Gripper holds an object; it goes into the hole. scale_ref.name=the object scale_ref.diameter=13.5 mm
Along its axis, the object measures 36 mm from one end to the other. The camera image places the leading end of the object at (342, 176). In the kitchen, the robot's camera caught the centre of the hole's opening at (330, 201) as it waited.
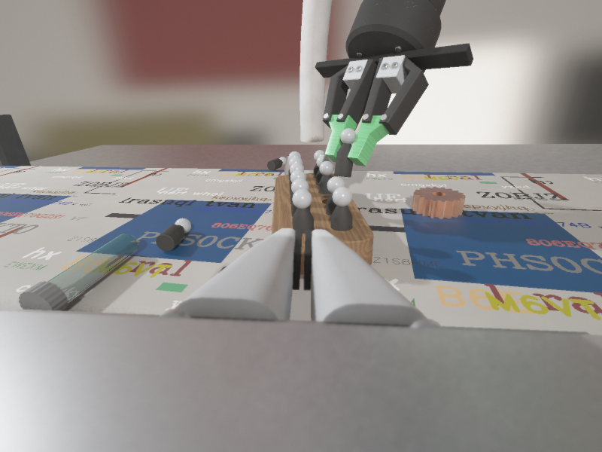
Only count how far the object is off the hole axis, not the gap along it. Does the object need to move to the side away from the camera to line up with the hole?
No

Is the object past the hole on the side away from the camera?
Yes

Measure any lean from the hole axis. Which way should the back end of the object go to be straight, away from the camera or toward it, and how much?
Toward the camera, 11 degrees.

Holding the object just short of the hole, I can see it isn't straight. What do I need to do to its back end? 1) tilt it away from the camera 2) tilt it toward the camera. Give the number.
2

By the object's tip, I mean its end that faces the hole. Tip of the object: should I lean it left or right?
Right.

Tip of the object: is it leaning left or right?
Left.

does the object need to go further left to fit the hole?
yes

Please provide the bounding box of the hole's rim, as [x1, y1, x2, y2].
[321, 198, 339, 204]

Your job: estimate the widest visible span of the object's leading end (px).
16 px

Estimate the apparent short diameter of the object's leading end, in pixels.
1 px

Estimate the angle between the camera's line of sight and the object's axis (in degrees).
86 degrees

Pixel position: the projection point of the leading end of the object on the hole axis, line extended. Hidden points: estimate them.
(330, 179)

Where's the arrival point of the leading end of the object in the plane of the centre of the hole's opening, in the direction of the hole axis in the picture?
(342, 197)

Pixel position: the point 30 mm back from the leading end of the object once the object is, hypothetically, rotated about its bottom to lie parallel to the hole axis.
(343, 137)

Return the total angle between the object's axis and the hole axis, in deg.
13 degrees
